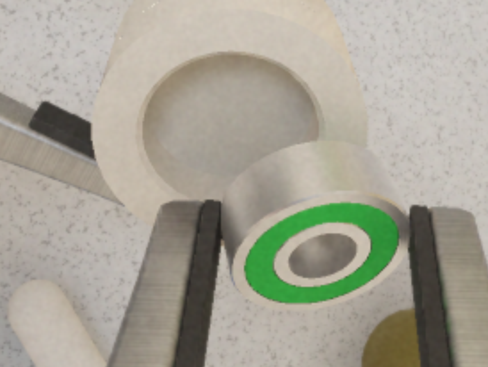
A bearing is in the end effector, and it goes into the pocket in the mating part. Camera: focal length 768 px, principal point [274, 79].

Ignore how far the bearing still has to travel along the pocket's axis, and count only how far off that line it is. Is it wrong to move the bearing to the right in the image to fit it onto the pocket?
Yes

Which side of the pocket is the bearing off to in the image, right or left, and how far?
Right, 10 mm

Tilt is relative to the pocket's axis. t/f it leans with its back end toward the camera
false

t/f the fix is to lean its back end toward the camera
true

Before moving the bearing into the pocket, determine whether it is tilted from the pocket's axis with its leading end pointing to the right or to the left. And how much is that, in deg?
8° left

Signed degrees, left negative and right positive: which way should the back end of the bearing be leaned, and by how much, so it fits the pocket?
-8°

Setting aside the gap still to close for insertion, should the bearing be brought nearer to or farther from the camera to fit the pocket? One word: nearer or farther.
nearer

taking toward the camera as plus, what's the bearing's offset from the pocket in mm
-9 mm

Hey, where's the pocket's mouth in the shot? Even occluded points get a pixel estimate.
[231, 137]

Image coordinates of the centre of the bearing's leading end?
[306, 204]

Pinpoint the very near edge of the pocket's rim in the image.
[222, 57]

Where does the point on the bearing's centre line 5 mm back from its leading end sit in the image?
[314, 230]

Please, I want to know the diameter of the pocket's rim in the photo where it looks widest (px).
178

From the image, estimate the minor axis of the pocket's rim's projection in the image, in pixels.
152

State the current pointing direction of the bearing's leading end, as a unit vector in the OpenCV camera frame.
[-0.21, -0.64, 0.74]

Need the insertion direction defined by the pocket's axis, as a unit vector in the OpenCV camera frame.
[-0.06, -0.45, 0.89]

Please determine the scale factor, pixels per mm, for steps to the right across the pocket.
6.7

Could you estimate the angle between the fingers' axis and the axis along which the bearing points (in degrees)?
16

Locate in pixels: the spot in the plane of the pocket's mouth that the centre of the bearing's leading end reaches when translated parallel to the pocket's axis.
[302, 181]

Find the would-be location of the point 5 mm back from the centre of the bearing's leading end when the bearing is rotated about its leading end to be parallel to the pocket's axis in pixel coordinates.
[309, 225]
